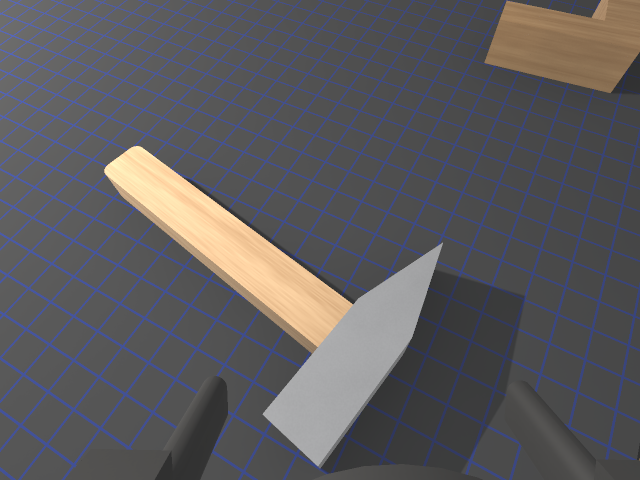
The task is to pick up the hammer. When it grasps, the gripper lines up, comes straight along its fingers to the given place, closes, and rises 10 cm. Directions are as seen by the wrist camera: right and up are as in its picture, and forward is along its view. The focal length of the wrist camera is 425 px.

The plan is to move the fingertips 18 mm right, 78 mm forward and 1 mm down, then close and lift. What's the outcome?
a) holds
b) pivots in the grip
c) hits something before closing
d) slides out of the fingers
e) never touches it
c

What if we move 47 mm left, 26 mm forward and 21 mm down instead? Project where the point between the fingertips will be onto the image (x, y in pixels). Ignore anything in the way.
(235, 431)

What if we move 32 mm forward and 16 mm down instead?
(356, 409)

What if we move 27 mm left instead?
(281, 401)

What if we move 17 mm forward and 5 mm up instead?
(359, 368)

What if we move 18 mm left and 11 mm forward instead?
(309, 388)

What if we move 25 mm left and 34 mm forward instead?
(294, 368)
